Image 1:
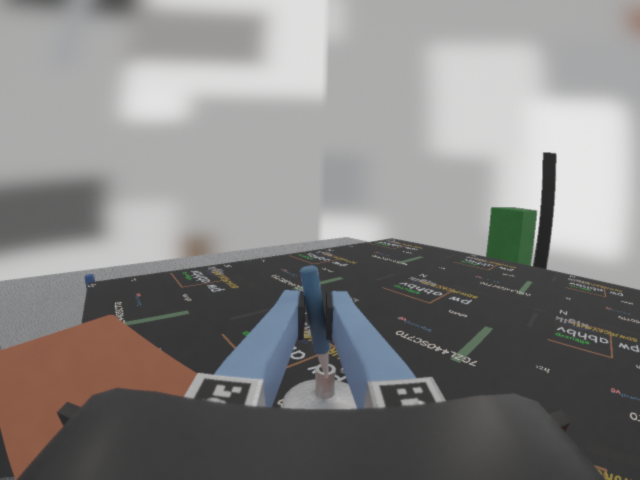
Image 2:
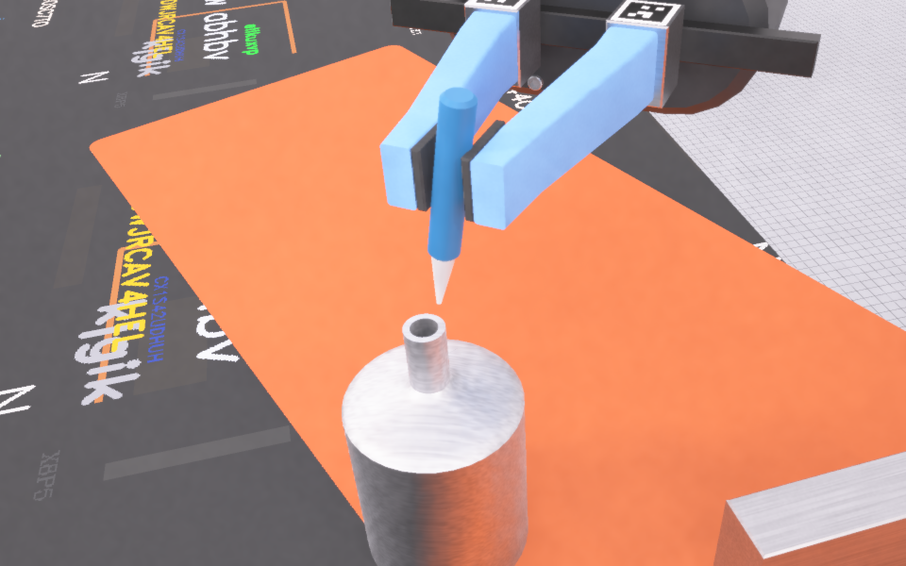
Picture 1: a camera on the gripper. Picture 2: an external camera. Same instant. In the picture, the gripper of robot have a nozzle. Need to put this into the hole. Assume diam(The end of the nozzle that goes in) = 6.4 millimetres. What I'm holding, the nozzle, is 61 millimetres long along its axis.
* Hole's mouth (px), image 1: (325, 369)
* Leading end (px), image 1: (326, 377)
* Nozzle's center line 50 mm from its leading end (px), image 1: (311, 290)
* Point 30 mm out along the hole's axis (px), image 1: (327, 321)
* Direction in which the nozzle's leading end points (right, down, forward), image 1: [0.14, 0.97, 0.18]
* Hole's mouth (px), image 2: (423, 327)
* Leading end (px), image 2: (439, 302)
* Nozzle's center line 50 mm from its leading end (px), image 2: (454, 138)
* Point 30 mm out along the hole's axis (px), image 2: (412, 229)
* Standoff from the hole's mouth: 0.9 mm
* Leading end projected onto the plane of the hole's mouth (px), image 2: (439, 305)
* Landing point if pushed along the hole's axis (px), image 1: (326, 378)

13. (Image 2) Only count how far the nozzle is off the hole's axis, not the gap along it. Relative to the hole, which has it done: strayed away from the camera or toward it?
away

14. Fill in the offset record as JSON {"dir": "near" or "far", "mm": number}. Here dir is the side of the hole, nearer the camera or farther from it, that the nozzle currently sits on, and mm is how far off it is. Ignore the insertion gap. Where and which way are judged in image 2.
{"dir": "far", "mm": 8.1}

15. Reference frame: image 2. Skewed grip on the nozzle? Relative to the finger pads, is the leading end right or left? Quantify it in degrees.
Left, 10°

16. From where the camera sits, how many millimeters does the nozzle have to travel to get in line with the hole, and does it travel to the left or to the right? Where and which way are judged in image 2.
4.5 mm, to the left

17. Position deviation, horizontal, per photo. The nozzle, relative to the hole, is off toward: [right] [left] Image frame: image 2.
Right

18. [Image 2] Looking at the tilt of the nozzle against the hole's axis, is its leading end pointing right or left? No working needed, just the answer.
Left

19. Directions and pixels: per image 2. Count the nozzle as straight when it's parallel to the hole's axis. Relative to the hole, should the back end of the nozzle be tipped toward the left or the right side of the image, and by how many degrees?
Toward the left side, 8 degrees

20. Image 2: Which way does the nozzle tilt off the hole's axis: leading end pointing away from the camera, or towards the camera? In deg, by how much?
Away, 5°
